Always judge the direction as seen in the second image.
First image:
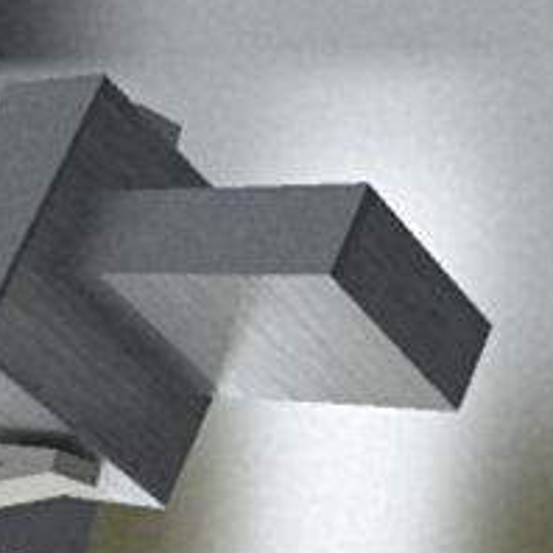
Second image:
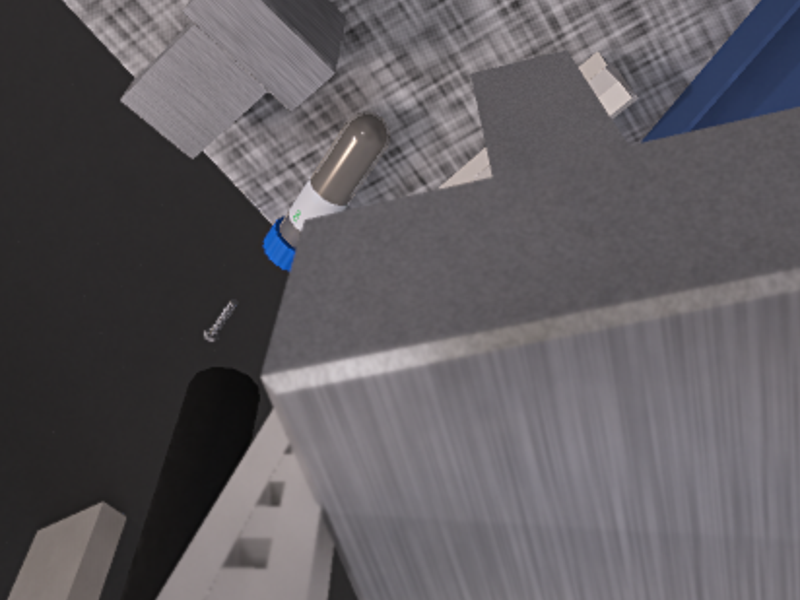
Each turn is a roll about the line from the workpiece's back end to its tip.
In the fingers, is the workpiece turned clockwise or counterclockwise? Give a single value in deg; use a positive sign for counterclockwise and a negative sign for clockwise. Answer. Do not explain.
+15
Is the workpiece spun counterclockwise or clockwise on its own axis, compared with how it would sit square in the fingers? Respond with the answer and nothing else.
counterclockwise
